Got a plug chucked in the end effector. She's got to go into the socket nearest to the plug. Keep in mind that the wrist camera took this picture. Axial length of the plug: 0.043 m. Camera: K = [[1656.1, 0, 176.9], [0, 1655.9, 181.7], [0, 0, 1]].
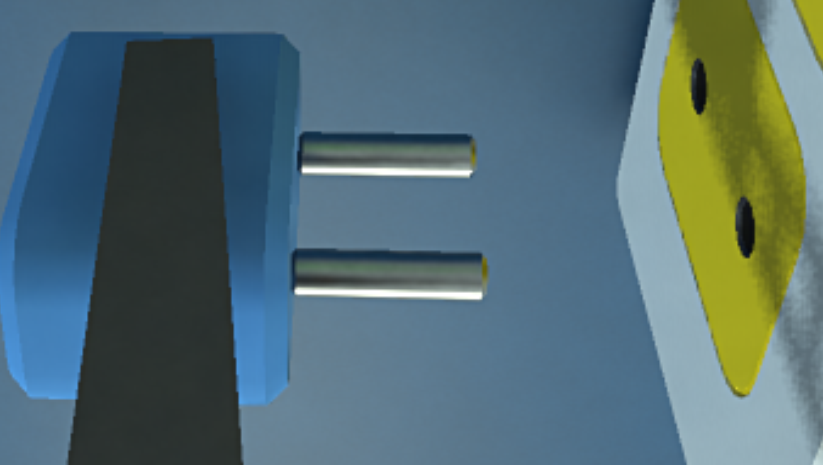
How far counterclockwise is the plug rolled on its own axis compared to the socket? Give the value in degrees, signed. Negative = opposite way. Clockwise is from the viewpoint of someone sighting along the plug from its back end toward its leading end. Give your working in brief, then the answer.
Across its leading end, its midline runs from (478,231) to (481,195)
Matched to the socket, that would run from (478,228) to (481,198)
So it's rolled about 11° counterclockwise
Answer: 11
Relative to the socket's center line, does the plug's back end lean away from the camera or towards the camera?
Away
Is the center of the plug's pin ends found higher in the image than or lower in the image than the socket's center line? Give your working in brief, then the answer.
Leading end at (480,213), socket at (720,154)
Gap along the axis ≈ 23.9 mm
Pushed straight in, it lands at (734,203)
Its miss has a component of 50.1 px down in the image
Scale that way ≈ 10.5 px/mm
Offset = 50.1 / 10.5 = 4.8 mm
Answer: Lower
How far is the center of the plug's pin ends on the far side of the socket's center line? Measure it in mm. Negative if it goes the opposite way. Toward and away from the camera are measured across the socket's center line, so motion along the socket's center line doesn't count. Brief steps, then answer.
Leading end at (480,213), socket at (720,154)
Gap along the axis ≈ 23.9 mm
Pushed straight in, it lands at (734,203)
Its miss has a component of 11.9 px towards the camera
Scale that way ≈ 3.19 px/mm
Offset = 11.9 / 3.19 = 3.7 mm
Answer: -3.7
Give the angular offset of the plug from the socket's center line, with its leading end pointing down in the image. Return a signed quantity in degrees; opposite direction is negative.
3
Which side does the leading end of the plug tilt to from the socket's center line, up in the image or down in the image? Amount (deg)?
Down, 3 degrees
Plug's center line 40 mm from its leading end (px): (62,204)
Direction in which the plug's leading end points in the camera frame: [0.99, 0.02, -0.10]
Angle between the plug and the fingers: 95 degrees
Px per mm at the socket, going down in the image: 10.4
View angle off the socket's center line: 73 degrees
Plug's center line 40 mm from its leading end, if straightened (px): (58,229)
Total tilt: 5 degrees
